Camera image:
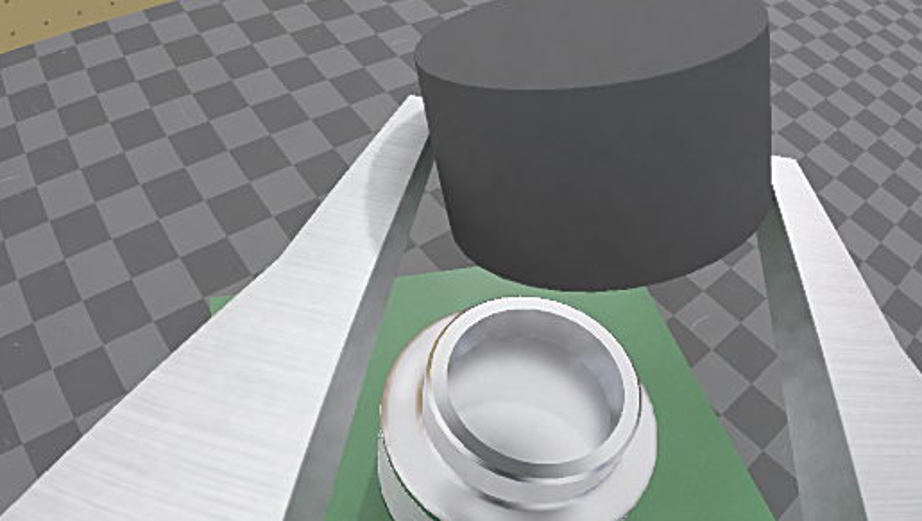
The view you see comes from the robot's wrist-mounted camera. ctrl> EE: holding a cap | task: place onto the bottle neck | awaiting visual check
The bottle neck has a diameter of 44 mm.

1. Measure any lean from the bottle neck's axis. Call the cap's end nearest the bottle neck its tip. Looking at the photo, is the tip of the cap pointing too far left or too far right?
It's pointing too far right.
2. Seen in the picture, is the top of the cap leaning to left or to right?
left
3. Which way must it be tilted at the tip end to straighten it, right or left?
left
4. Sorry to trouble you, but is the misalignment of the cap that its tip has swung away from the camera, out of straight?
No
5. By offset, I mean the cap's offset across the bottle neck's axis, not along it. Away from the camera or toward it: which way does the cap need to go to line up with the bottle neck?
toward
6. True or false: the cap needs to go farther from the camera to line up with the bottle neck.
False
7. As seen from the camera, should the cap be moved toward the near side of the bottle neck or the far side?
near
